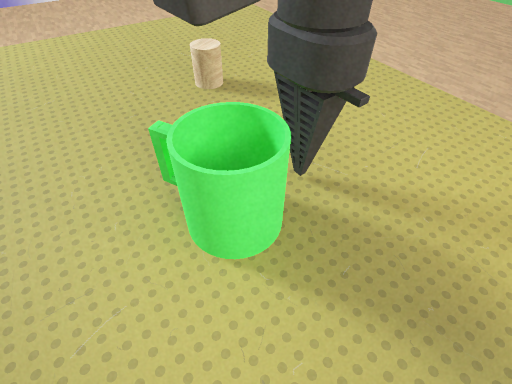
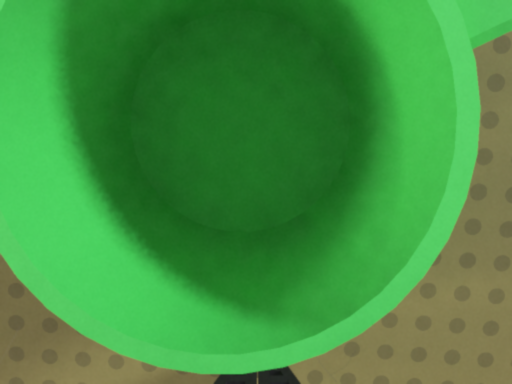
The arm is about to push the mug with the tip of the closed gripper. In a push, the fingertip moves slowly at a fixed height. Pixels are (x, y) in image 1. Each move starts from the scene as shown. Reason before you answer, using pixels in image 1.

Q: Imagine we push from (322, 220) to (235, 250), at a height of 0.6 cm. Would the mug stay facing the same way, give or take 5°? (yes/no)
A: Center of mass: (226, 185)
Looking along the push, its line passes 3.9 cm left of the center of mass.
Pushing on the left turns it clockwise.
Answer: no

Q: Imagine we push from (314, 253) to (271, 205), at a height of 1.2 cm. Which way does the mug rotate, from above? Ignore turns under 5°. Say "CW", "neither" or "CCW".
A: Center of mass: (226, 185)
Looking along the push, its line passes 3.2 cm right of the center of mass.
Pushing on the right turns it counterclockwise.
Answer: CCW
